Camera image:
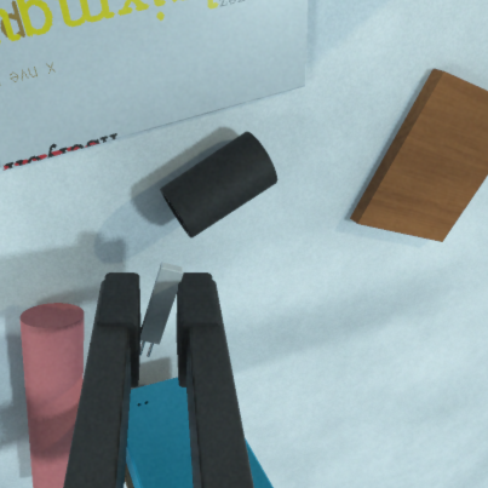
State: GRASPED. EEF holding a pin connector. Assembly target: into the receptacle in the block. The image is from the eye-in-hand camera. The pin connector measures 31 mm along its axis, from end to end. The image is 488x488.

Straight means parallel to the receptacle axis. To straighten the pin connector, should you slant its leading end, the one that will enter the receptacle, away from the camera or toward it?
away
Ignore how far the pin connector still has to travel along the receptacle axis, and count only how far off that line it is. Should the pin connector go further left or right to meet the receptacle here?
left
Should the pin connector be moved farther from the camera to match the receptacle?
Yes
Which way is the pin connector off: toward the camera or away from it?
Toward the camera, 7.8 mm.
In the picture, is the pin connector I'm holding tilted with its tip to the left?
Yes
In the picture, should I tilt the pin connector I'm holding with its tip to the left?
No
